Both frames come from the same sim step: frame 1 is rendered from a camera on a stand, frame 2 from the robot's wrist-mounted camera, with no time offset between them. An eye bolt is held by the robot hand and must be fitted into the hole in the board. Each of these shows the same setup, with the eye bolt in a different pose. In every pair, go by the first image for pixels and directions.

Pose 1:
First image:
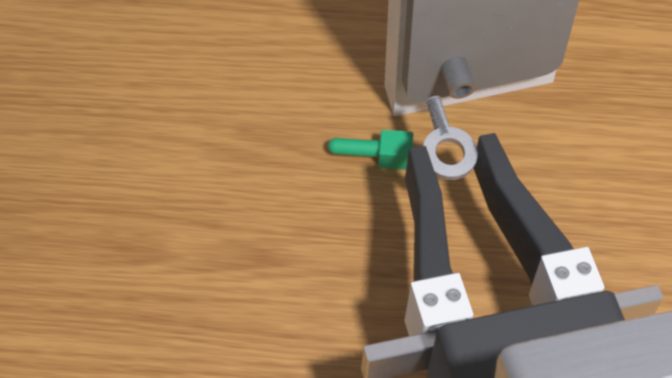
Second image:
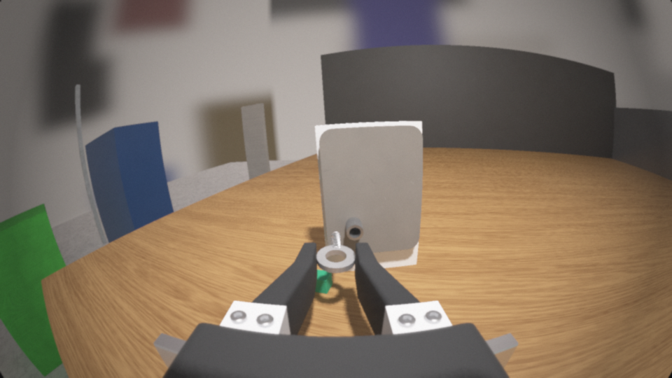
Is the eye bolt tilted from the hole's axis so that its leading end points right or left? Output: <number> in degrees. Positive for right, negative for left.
2
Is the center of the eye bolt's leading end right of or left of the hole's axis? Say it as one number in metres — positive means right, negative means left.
-0.012
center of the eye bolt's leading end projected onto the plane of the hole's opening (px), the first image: (433, 98)
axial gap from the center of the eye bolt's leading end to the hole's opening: 0.000 m

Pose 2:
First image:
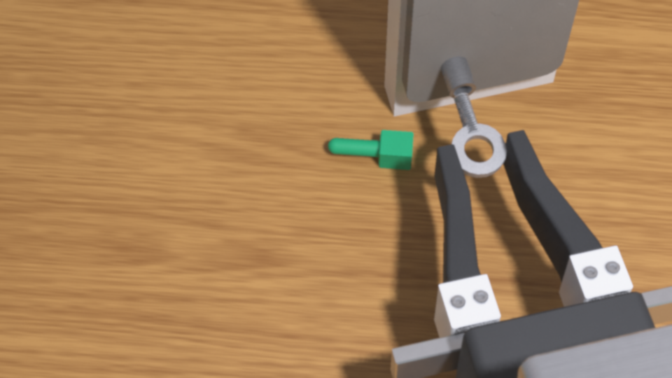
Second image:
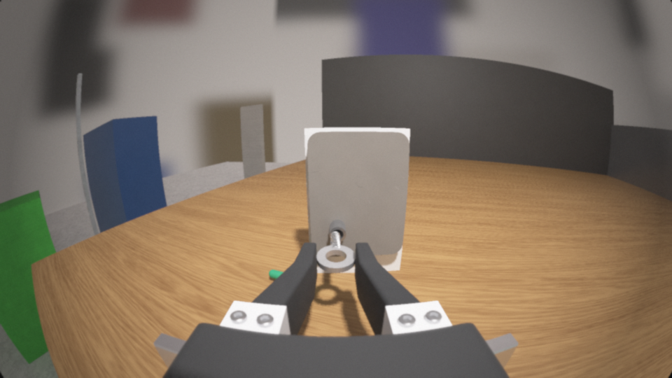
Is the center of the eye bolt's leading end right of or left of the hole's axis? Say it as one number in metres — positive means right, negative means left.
-0.001
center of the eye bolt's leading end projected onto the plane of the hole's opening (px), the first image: (459, 91)
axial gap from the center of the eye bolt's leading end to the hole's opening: 0.002 m

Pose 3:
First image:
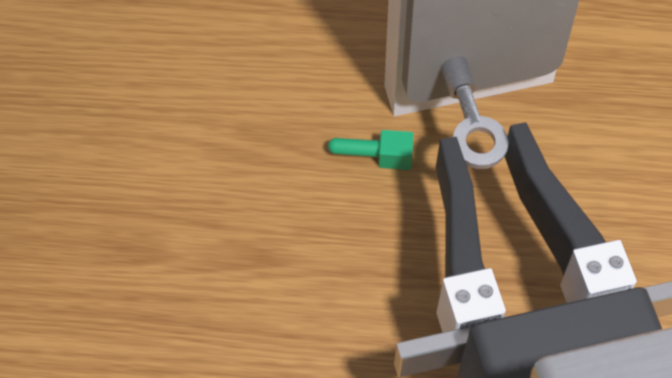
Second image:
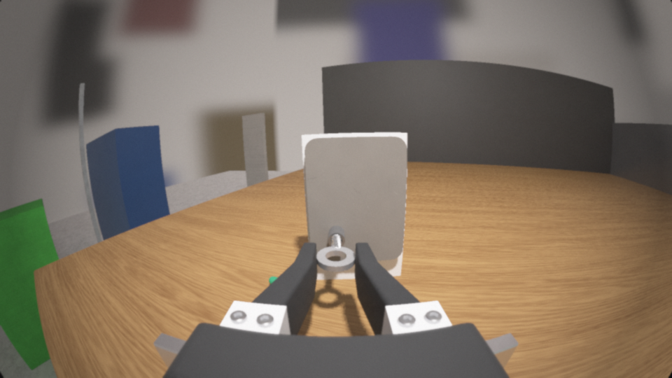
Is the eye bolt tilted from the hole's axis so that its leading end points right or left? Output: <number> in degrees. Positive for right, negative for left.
1
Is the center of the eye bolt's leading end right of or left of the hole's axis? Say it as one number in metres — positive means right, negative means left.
0.000
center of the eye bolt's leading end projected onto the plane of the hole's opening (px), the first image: (463, 88)
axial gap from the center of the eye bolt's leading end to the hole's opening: 0.000 m
